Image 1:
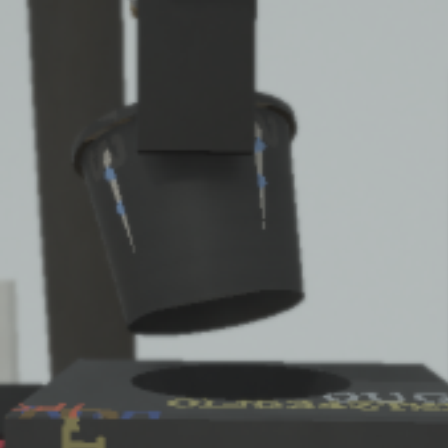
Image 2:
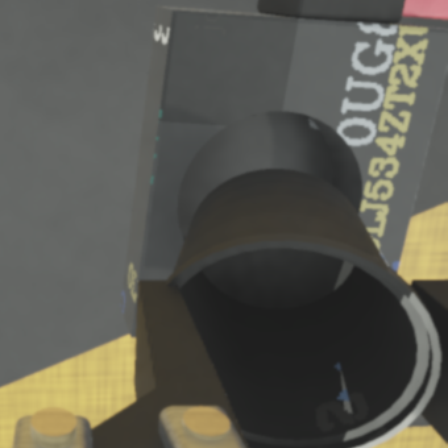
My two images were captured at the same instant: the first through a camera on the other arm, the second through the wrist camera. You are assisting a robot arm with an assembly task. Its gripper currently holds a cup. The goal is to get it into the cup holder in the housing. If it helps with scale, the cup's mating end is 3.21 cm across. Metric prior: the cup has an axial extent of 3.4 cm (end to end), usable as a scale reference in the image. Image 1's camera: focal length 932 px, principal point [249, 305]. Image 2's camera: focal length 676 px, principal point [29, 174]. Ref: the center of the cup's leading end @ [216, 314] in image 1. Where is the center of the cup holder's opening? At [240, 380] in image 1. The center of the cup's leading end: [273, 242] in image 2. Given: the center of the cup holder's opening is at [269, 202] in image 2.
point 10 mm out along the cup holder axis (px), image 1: [241, 324]
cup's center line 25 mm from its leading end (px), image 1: [192, 184]
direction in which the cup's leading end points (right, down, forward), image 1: [0.18, 0.96, -0.20]
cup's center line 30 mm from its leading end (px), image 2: [281, 342]
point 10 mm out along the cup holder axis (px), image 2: [288, 219]
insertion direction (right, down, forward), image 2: [-0.02, -0.28, 0.96]
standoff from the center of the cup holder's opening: 0.0115 m
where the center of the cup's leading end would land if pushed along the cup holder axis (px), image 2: [253, 221]
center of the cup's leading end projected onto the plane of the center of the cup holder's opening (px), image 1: [216, 377]
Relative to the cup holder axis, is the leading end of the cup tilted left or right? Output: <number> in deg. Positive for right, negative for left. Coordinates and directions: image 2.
+17
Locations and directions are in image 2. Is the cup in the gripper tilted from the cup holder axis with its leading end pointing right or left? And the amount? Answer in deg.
right, 17 degrees
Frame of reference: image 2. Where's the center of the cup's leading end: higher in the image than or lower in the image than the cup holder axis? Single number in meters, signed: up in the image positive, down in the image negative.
-0.0043
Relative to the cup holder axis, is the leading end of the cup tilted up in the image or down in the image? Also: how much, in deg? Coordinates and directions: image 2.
up, 10 degrees
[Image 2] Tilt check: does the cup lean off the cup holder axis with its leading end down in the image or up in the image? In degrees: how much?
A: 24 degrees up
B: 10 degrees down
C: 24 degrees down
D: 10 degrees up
D
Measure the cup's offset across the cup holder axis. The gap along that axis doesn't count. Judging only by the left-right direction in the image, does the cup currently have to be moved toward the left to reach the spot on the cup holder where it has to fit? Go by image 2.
No
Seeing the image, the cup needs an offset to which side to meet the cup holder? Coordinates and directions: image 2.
The right
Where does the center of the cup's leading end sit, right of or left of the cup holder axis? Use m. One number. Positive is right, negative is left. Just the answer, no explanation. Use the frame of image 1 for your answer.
-0.0045
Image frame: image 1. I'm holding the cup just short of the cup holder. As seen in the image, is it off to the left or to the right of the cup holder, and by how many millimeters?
To the left, 4.5 mm
